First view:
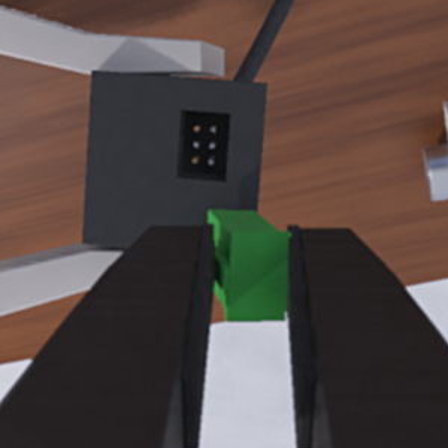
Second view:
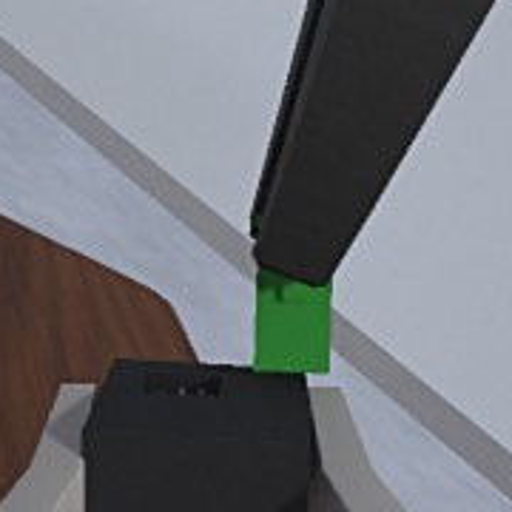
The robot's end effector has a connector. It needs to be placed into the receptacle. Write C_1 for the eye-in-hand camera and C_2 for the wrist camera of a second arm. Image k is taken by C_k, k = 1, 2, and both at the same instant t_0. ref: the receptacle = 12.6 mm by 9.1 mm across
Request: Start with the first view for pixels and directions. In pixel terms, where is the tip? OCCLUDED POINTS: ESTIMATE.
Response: (229, 242)
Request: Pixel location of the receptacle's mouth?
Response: (203, 145)
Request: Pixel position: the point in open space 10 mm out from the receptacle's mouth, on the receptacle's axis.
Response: (199, 150)
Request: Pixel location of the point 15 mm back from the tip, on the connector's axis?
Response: (246, 262)
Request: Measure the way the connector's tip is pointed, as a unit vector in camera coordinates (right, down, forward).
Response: [-0.20, -0.08, 0.98]
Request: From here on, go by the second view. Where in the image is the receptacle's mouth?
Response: (181, 383)
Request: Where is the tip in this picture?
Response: (290, 369)
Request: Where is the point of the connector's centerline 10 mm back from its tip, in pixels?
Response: (292, 307)
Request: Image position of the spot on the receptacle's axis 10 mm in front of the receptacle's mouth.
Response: (182, 322)
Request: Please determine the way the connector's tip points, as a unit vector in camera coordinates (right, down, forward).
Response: [-0.04, 1.00, -0.04]
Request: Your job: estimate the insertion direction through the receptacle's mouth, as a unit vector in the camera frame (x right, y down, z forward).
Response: [-0.02, 0.99, 0.16]
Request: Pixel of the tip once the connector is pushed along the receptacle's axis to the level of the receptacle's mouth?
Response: (290, 377)
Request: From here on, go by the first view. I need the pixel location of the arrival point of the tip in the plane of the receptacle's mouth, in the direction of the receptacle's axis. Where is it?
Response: (230, 241)
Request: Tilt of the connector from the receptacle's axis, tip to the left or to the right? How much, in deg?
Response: 11.3° left
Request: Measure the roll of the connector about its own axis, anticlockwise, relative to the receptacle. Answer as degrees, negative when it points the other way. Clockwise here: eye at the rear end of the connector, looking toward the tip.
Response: 1.1
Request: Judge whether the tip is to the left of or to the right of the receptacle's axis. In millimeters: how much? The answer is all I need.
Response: 5 mm right
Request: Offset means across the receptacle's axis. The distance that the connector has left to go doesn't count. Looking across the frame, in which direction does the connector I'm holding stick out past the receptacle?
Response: To the right.
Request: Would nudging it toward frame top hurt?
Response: No
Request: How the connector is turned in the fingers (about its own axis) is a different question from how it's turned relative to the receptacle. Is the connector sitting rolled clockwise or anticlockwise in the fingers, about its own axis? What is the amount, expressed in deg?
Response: 2.3° clockwise
